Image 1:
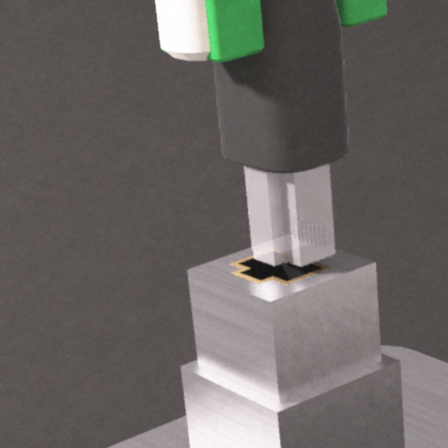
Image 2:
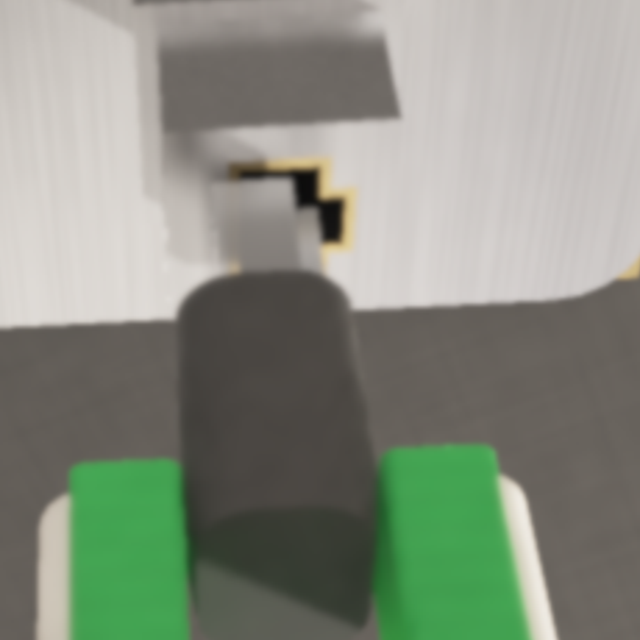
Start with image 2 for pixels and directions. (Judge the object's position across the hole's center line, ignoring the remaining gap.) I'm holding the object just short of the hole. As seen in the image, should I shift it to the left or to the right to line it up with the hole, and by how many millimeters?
To the right, 2.5 mm
